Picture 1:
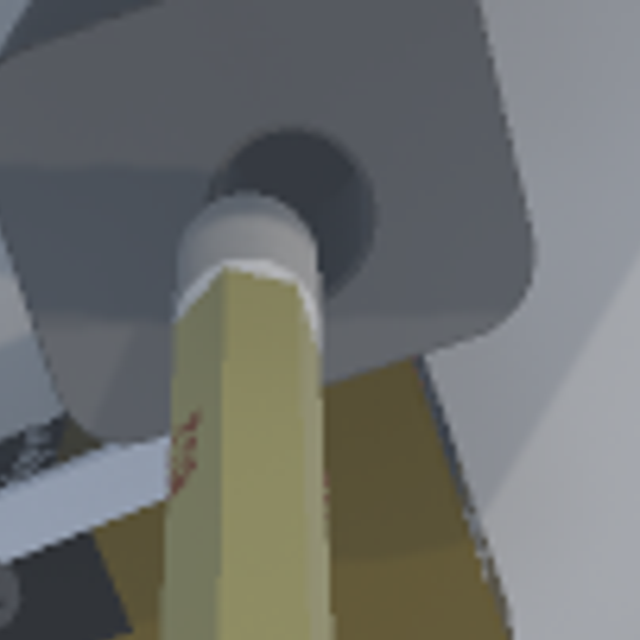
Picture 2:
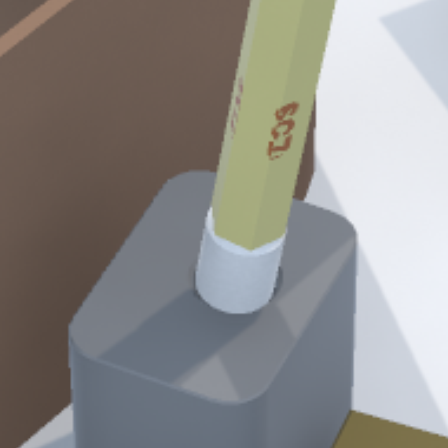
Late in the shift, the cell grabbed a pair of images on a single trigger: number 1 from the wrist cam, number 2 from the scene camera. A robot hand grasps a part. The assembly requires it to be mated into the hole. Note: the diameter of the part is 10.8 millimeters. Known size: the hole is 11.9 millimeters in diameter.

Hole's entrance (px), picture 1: (290, 217)
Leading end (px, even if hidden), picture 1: (247, 262)
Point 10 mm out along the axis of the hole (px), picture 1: (287, 247)
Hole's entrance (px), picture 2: (235, 277)
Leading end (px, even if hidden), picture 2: (233, 287)
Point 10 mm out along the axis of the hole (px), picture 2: (235, 225)
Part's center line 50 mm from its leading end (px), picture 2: (285, 36)
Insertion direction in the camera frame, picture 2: [0.02, 0.61, 0.79]
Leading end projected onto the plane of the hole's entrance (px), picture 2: (233, 299)
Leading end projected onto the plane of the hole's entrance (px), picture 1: (248, 255)
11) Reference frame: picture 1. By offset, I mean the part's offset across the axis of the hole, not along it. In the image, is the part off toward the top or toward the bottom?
Bottom
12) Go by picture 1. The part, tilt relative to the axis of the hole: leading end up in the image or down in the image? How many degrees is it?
Up, 9°
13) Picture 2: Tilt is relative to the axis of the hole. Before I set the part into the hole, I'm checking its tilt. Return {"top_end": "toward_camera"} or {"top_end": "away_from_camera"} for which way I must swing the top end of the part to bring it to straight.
{"top_end": "away_from_camera"}
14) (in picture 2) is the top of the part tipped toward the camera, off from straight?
yes
